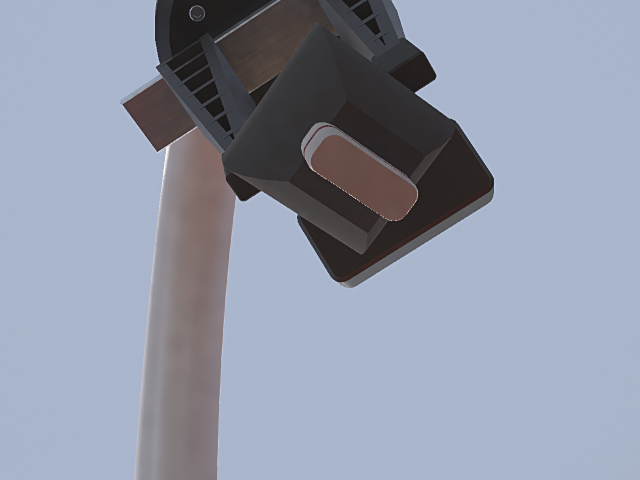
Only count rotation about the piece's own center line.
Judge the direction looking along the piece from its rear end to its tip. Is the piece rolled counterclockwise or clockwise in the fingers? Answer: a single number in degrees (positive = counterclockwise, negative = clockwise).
-22.1
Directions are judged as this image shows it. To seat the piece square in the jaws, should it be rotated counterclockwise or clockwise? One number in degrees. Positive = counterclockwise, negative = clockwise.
-22.1
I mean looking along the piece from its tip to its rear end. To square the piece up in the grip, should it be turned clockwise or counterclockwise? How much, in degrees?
Clockwise, 22.1°
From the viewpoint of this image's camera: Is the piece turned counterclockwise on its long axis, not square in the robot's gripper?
Yes
